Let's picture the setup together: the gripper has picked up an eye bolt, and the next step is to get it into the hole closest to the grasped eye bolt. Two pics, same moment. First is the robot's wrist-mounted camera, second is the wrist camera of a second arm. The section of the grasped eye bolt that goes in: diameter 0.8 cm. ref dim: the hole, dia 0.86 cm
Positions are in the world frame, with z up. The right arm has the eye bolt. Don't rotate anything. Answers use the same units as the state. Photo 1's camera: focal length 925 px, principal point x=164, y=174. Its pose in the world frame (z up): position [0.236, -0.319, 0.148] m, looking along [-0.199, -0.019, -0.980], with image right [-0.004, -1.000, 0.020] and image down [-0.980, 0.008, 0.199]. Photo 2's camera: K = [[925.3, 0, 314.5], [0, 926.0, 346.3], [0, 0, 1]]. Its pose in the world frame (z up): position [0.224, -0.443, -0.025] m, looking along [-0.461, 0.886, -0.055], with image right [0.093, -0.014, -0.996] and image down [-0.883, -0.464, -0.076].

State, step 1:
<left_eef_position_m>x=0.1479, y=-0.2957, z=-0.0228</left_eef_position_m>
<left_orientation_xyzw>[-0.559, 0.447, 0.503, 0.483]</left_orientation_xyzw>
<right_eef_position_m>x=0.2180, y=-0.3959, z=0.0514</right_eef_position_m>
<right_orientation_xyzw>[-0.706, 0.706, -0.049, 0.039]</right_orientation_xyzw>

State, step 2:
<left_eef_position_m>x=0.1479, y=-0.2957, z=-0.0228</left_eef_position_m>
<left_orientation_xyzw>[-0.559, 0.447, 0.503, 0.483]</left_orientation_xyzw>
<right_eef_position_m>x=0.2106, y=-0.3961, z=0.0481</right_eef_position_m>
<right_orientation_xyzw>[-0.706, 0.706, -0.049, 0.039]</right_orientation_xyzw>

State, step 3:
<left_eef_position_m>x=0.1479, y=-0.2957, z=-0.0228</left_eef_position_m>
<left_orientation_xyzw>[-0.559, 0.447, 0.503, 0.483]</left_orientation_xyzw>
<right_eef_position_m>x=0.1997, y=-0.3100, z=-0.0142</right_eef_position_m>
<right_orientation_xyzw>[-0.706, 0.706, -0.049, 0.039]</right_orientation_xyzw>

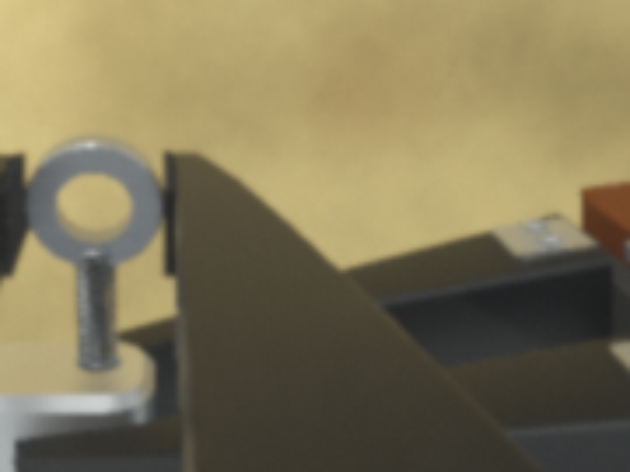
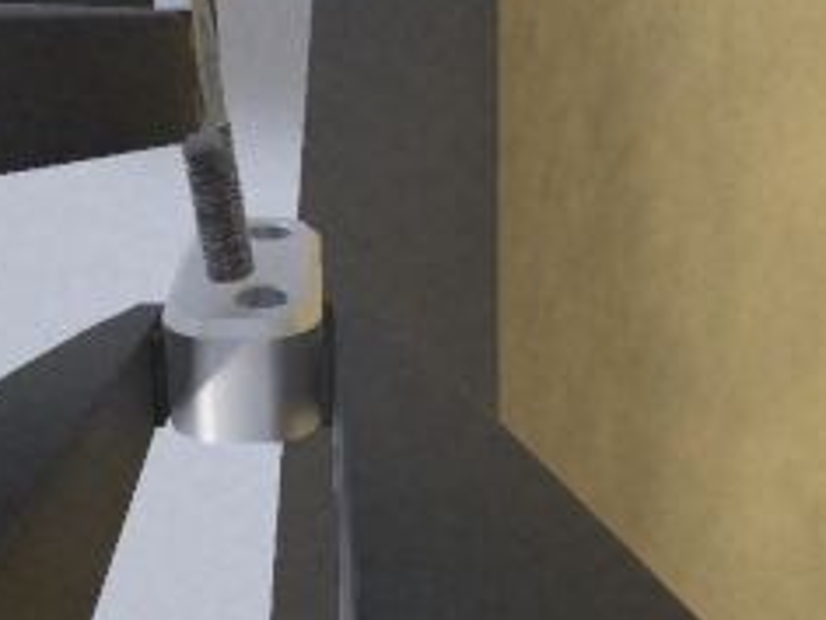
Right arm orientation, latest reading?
[-0.706, 0.706, -0.049, 0.039]
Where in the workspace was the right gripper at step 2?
x=0.2106, y=-0.3961, z=0.0481
